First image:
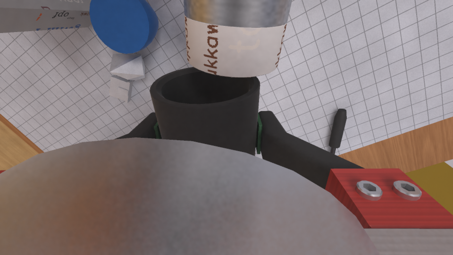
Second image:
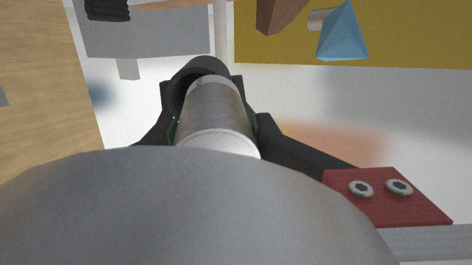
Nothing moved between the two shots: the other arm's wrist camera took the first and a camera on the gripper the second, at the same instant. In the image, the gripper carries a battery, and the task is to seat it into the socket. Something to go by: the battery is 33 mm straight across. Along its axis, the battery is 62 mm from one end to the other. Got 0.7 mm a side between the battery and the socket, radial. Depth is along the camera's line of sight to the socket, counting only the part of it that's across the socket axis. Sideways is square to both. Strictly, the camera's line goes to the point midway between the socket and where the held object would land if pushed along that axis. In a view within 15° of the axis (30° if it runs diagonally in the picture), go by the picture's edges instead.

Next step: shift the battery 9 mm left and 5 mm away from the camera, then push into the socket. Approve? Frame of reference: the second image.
Not yet. Tilt the battery's back end 6° left, pivoting on its tip. Then make that move, and slide it straight in.
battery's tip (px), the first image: [232, 59]
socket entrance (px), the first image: [205, 81]
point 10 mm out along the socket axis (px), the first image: [203, 55]
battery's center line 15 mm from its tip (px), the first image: [236, 13]
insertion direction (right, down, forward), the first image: [0.03, 0.83, 0.56]
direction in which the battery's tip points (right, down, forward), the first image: [-0.06, 0.79, 0.61]
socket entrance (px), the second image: [198, 100]
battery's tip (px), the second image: [213, 101]
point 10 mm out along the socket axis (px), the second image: [195, 106]
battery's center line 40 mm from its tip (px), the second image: [214, 136]
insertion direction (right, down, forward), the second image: [-0.02, -0.47, 0.88]
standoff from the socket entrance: 8 mm
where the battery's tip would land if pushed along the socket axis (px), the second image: [214, 97]
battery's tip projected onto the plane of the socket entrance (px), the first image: [232, 80]
